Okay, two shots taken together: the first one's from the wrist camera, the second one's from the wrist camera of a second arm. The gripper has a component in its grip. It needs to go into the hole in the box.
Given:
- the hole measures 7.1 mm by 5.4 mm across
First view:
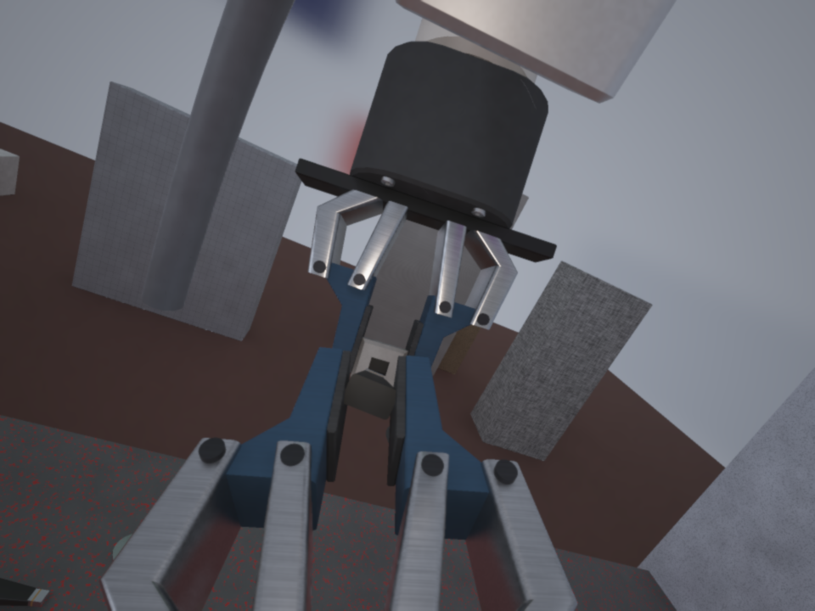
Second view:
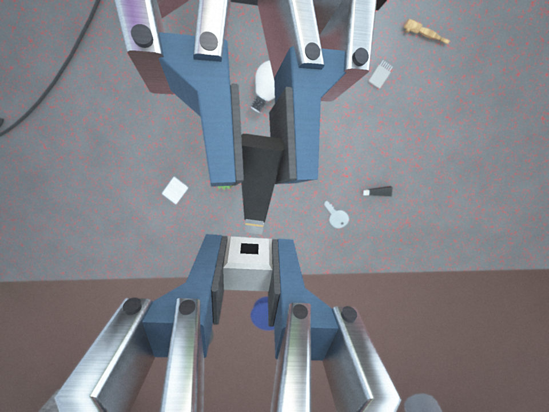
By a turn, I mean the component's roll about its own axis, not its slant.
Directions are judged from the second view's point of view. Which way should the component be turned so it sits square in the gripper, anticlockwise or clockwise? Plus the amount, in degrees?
Anticlockwise, 17 degrees
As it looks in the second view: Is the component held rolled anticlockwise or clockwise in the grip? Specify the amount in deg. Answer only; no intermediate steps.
Clockwise, 17 degrees
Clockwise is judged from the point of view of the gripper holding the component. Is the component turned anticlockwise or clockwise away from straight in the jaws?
Clockwise
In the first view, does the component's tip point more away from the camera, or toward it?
Away
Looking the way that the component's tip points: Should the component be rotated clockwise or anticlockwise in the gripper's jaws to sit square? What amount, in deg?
Anticlockwise, 17 degrees
